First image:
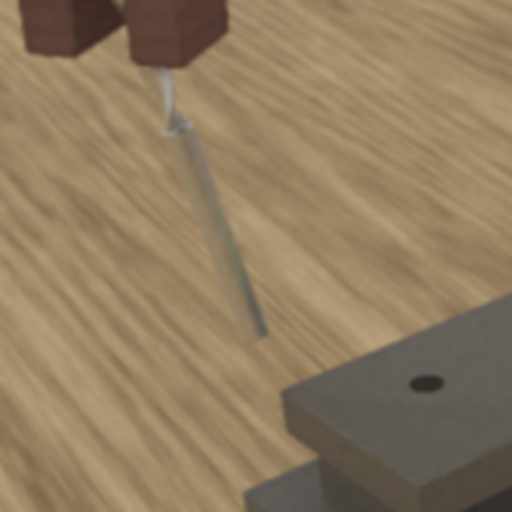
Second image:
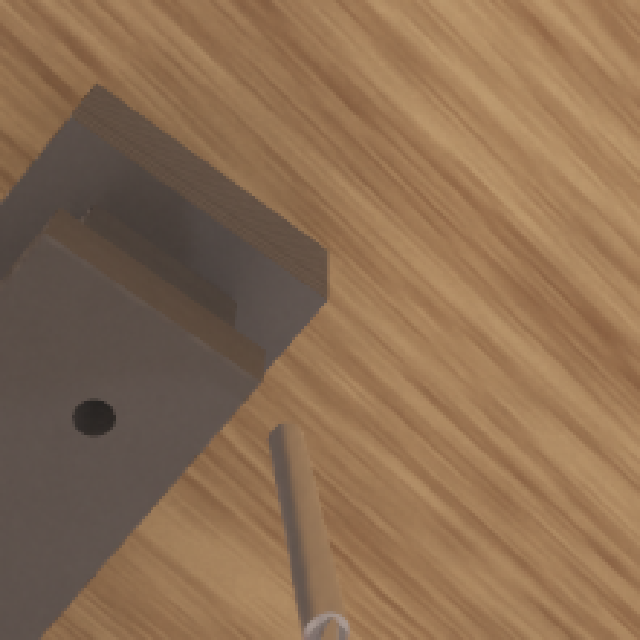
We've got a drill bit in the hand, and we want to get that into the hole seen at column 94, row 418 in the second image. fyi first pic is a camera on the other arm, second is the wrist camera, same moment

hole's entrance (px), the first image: (426,384)
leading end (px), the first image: (256,335)
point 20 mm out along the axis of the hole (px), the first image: (414,233)
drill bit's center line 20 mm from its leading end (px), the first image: (201,191)
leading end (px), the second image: (285,437)
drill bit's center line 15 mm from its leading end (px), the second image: (304,528)
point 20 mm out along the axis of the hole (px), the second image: (42,562)
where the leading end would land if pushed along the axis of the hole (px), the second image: (288,400)
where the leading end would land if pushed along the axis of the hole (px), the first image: (263,378)
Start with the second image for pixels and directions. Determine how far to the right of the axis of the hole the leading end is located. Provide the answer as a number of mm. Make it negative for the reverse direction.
20
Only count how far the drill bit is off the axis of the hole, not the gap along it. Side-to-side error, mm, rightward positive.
20 mm
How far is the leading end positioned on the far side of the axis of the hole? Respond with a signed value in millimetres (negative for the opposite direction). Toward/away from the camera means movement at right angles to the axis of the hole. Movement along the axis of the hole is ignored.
-6
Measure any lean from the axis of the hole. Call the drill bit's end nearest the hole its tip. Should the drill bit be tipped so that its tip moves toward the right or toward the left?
Its tip should move toward the right.
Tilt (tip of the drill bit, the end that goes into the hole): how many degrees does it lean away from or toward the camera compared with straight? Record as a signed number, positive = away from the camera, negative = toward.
8°
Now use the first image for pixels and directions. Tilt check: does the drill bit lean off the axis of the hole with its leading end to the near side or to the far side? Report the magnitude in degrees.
3° to the far side
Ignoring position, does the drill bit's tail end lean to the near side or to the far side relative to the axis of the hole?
near side
